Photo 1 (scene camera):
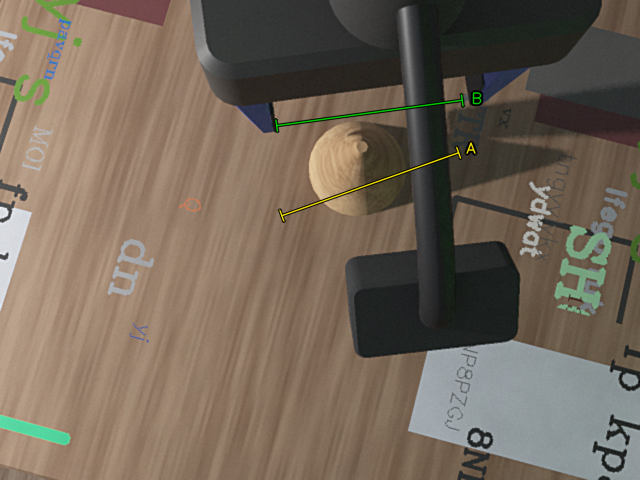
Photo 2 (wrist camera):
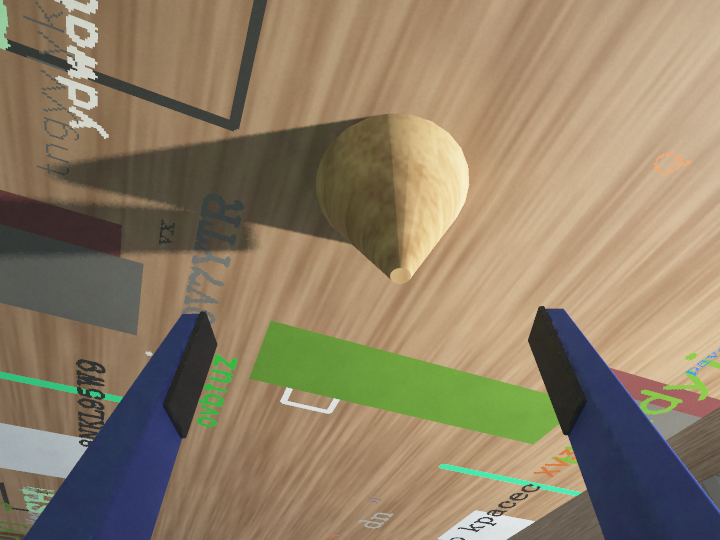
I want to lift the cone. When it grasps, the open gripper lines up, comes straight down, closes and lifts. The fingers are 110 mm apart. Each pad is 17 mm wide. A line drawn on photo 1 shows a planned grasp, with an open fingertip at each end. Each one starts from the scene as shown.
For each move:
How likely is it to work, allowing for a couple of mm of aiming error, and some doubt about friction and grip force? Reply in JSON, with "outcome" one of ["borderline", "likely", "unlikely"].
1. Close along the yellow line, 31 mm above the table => {"outcome": "unlikely"}
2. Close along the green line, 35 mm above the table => {"outcome": "unlikely"}
